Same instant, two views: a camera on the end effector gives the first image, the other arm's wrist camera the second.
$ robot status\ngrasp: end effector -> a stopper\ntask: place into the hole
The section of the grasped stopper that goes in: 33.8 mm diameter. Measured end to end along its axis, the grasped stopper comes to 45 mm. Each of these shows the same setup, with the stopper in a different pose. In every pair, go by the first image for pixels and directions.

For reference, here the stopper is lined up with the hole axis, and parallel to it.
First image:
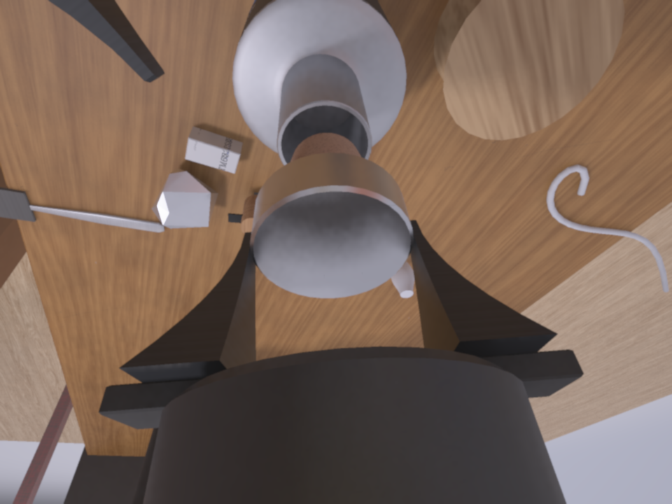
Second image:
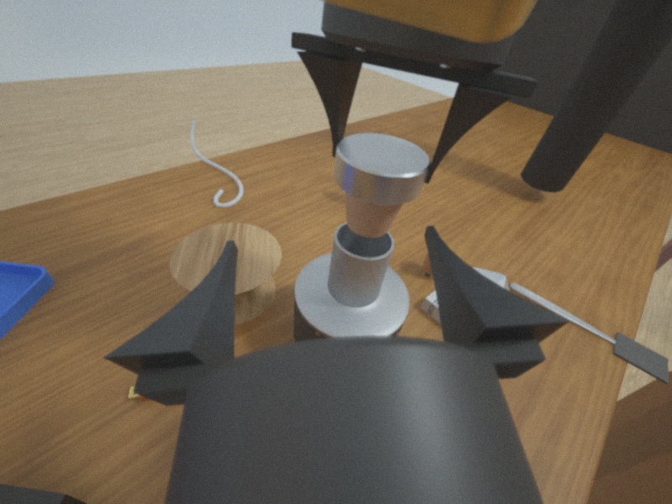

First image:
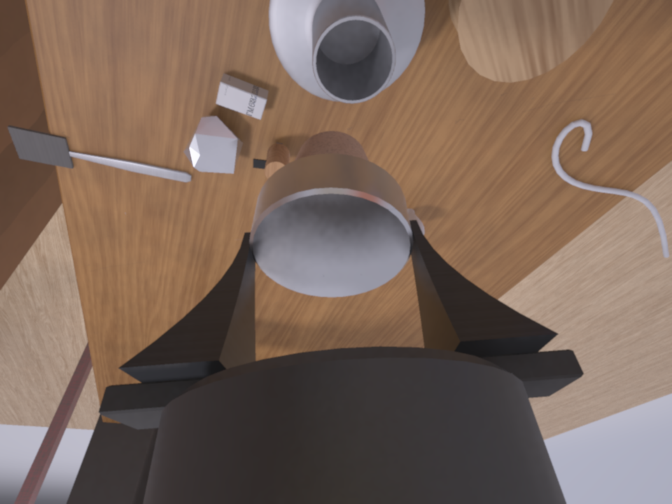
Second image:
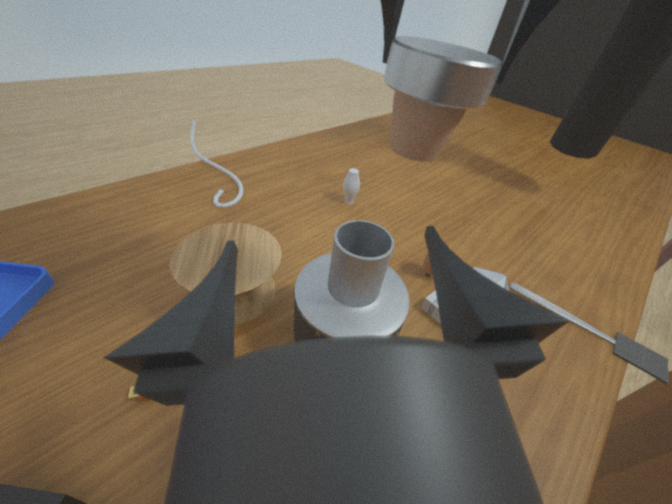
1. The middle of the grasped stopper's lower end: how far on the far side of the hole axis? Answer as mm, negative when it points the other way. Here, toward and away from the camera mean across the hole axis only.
12
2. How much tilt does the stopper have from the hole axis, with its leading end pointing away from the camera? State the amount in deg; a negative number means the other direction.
-1
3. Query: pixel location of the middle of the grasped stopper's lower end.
[331, 161]
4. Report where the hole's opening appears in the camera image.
[354, 63]
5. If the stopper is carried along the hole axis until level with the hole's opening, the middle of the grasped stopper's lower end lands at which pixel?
[327, 94]
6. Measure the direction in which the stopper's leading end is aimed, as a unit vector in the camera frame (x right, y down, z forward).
[-0.01, -0.75, 0.66]

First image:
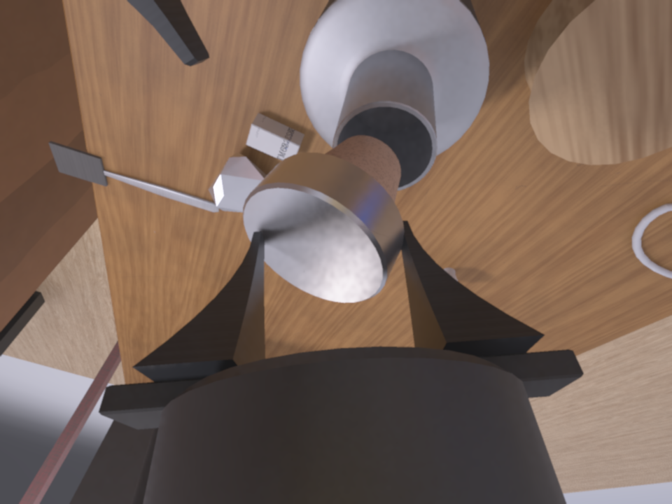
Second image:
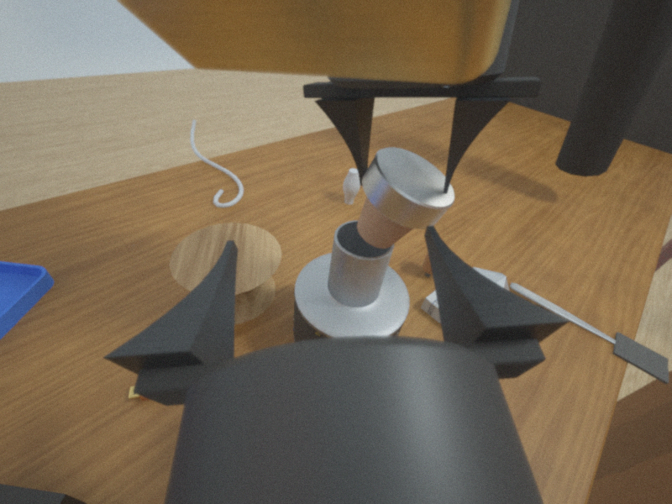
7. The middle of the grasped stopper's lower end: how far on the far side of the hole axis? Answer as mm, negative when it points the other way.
5
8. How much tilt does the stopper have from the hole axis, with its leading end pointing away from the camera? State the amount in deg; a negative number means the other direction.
-2
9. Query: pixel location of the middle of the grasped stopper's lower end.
[367, 167]
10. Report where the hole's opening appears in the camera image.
[383, 152]
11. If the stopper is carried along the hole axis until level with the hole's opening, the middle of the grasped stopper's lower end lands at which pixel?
[368, 161]
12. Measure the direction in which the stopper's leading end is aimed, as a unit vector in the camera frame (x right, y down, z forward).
[0.43, -0.68, 0.59]

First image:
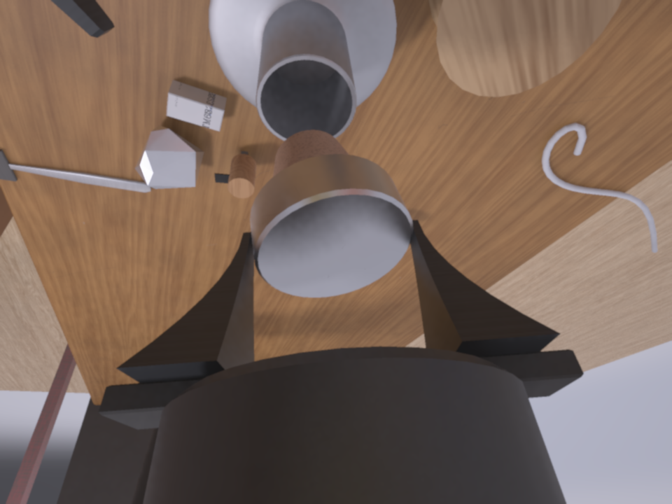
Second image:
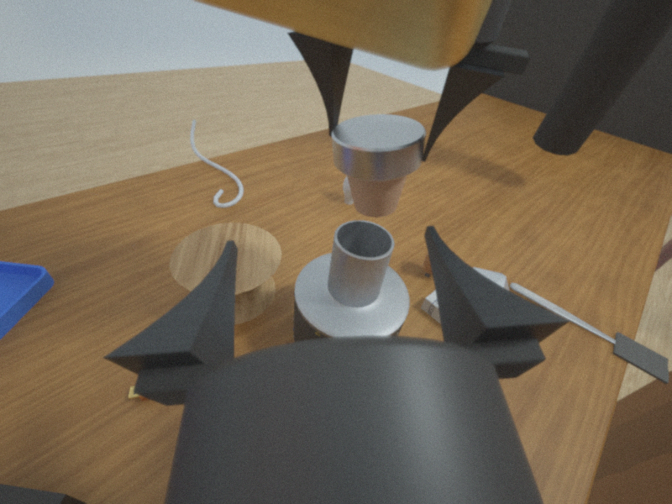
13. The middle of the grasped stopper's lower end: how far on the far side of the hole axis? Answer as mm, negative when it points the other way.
10
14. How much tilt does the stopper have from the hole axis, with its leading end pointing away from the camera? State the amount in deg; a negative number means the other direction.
4
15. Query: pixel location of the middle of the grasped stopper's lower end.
[309, 160]
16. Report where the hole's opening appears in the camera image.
[306, 105]
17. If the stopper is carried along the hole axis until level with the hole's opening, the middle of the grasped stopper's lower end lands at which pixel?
[308, 129]
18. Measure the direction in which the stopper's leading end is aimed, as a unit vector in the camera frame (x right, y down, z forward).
[-0.22, -0.75, 0.62]

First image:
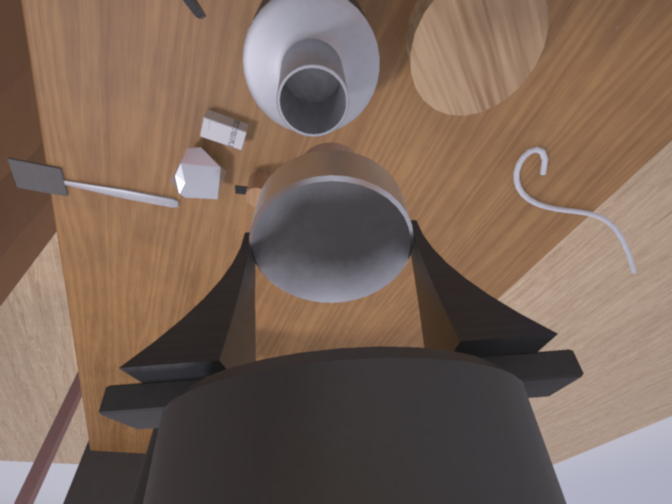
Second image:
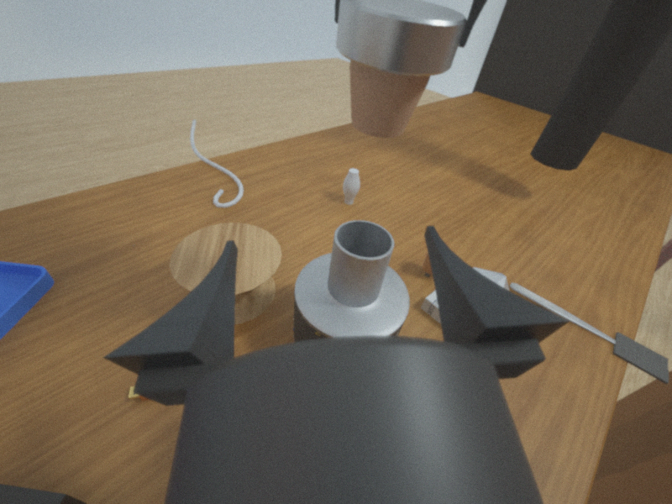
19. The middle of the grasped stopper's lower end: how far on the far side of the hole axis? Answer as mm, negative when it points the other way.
0
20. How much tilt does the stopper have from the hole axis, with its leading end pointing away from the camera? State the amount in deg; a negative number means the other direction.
4
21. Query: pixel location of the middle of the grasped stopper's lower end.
[330, 173]
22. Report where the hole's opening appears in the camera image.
[313, 103]
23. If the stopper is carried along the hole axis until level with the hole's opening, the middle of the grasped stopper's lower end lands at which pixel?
[324, 102]
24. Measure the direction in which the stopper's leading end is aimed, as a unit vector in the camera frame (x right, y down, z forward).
[-0.02, -0.65, 0.76]
